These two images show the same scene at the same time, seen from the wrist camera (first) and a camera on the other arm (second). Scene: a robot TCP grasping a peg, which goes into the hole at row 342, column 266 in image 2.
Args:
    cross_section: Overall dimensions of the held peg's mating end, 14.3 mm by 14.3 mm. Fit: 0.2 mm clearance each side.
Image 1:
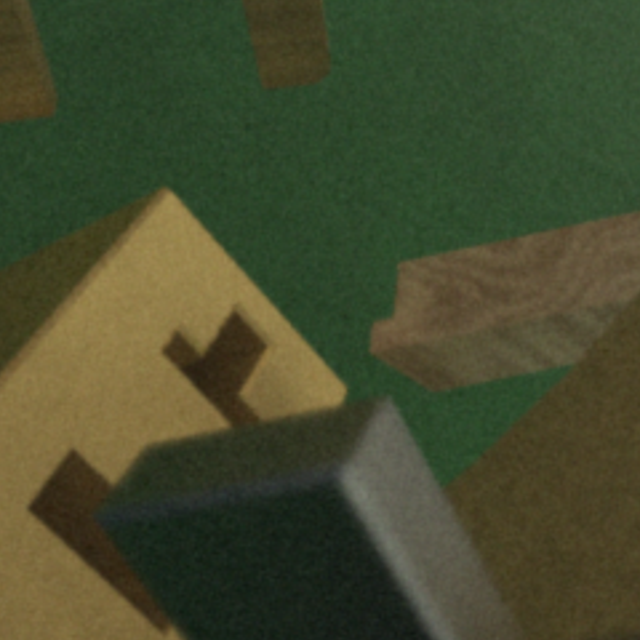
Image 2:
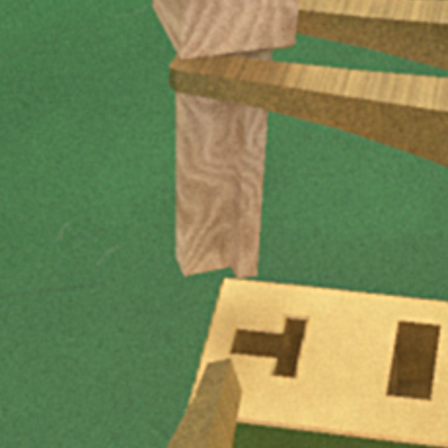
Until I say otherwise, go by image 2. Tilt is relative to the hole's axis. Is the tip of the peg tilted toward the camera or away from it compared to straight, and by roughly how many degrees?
Toward the camera, 9°
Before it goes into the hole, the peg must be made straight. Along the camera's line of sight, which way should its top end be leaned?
Toward the camera
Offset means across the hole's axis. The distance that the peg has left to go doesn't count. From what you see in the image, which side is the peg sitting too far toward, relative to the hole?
The left
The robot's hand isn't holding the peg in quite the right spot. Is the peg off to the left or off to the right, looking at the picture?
It's off to the left.
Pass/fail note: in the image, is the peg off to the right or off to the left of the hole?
Off to the left
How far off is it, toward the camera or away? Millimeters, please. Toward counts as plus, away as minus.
-14.2 mm
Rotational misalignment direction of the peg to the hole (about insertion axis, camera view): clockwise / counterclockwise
counterclockwise
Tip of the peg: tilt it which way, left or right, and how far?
10° to the right
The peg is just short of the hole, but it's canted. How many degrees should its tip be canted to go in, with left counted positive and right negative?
-10°
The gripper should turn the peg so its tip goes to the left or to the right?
So the tip goes to the right.
